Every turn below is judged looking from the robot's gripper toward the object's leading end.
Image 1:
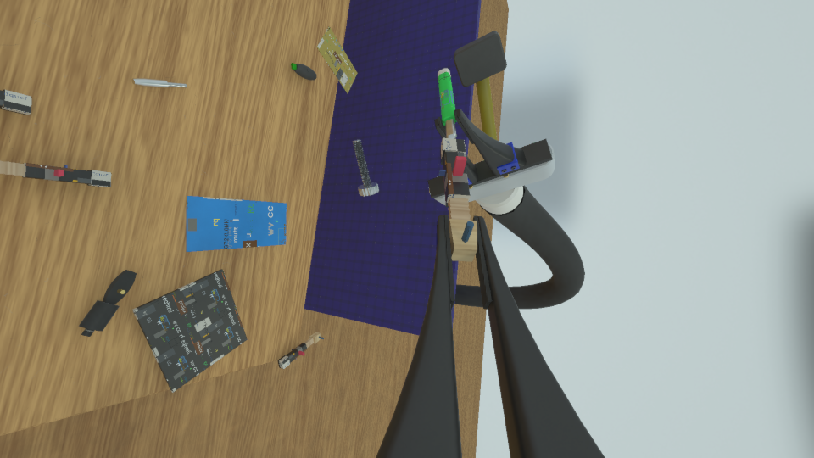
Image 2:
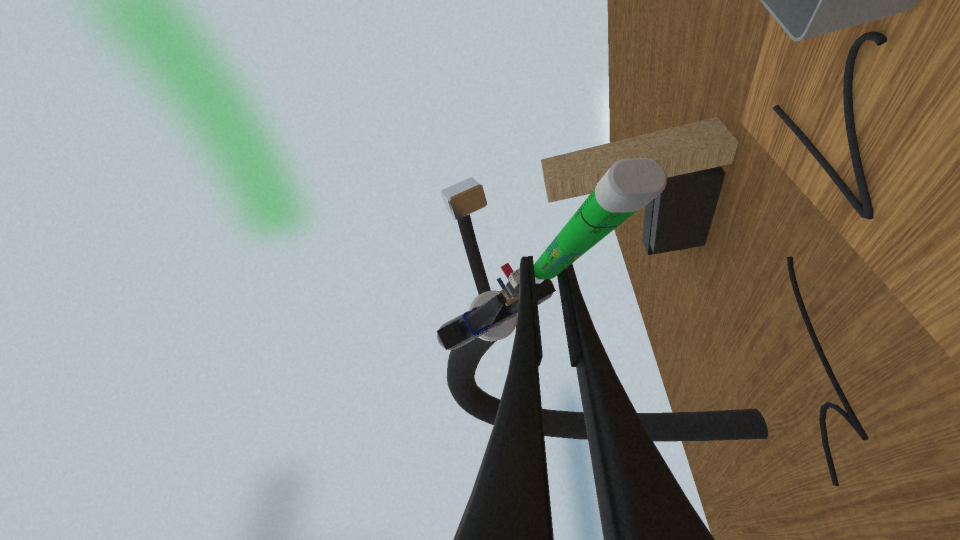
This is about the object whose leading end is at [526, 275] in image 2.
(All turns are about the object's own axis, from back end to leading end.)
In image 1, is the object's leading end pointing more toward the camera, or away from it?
away
